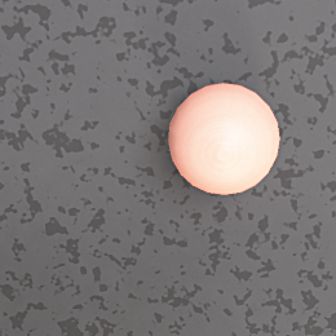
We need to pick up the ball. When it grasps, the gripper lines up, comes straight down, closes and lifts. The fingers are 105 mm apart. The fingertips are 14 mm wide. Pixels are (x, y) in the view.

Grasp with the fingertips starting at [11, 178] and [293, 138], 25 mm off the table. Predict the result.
It's held firmly, and lifts cleanly.
